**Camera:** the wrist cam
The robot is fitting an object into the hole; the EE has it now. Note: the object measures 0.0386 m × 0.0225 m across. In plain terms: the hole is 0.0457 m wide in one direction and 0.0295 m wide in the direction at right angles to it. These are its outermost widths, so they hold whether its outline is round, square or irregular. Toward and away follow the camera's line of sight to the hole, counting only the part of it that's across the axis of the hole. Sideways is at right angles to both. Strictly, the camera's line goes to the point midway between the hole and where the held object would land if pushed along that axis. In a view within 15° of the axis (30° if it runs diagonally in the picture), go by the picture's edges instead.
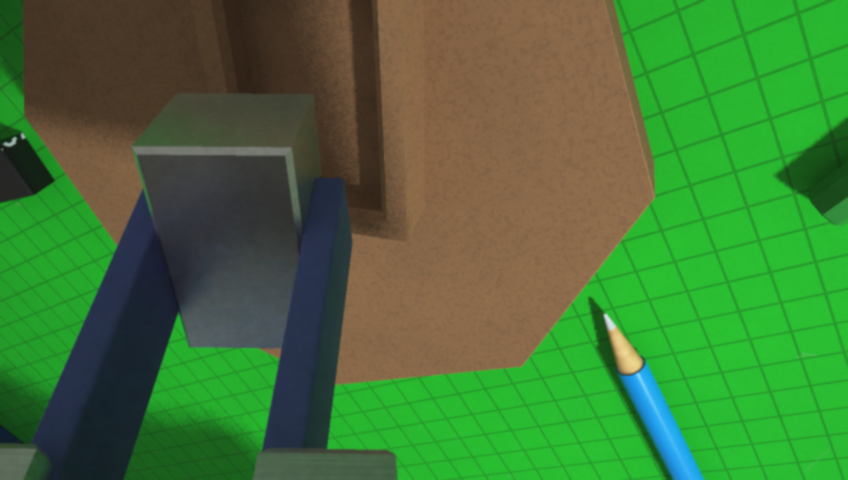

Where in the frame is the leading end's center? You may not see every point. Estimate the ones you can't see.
(262, 193)

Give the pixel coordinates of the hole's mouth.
(303, 106)

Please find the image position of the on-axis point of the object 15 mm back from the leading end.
(242, 240)

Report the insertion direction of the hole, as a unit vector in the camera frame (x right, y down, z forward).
[0.27, -0.55, 0.79]

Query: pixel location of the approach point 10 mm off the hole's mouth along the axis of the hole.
(280, 128)

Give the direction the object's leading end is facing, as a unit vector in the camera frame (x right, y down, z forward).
[0.02, -0.57, 0.82]

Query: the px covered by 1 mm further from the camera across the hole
4.2

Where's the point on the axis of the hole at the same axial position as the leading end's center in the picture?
(257, 150)

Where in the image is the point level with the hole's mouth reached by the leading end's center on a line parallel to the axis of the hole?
(305, 146)

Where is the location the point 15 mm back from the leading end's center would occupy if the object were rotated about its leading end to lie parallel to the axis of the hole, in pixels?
(220, 238)

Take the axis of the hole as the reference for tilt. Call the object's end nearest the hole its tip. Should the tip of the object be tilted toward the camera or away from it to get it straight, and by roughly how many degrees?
Toward the camera, 10°

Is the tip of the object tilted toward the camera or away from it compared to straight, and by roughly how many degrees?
Away from the camera, 10°

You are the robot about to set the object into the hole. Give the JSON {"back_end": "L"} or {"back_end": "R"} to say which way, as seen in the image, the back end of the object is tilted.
{"back_end": "R"}

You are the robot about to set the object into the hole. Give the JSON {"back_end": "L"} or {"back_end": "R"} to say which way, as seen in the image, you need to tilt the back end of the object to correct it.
{"back_end": "L"}

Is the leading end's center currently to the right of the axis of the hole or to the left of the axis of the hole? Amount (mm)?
5.8 mm right

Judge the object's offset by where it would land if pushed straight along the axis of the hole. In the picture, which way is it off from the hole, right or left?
right

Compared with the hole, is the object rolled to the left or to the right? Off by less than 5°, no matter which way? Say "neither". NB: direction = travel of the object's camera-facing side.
neither

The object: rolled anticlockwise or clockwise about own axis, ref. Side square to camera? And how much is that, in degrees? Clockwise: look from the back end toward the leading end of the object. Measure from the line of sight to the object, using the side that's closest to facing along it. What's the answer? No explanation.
27° anticlockwise

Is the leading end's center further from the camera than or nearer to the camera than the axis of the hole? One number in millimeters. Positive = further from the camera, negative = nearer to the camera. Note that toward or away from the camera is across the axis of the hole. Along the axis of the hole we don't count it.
6.6

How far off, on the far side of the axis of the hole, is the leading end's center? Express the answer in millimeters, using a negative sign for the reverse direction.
6.6
